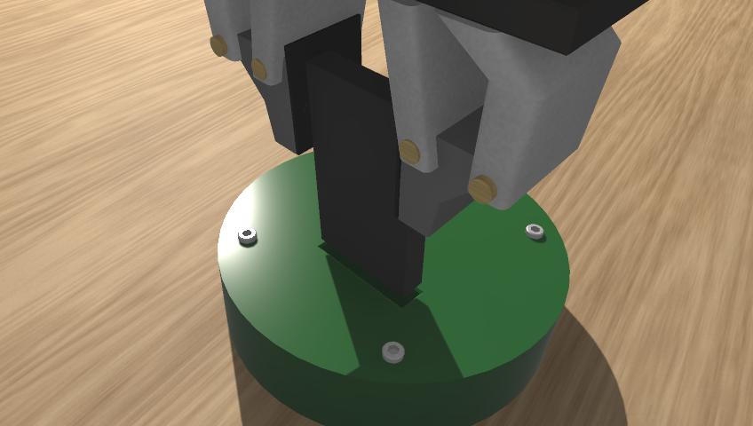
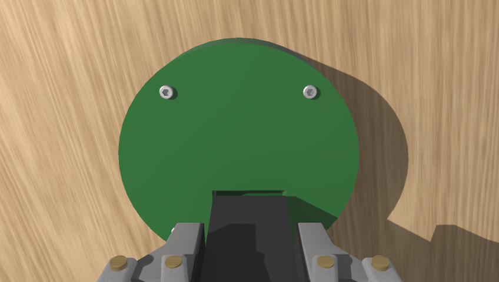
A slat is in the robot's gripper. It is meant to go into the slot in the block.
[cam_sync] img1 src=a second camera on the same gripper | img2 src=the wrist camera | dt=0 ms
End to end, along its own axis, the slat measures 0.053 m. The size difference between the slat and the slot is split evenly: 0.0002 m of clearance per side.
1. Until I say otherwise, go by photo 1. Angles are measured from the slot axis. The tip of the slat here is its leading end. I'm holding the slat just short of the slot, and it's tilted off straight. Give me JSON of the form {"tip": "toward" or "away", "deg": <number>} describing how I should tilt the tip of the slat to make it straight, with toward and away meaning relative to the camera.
{"tip": "toward", "deg": 4}
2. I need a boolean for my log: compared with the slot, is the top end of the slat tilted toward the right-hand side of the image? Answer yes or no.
no
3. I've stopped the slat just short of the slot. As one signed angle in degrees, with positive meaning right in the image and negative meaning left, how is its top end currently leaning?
-4°
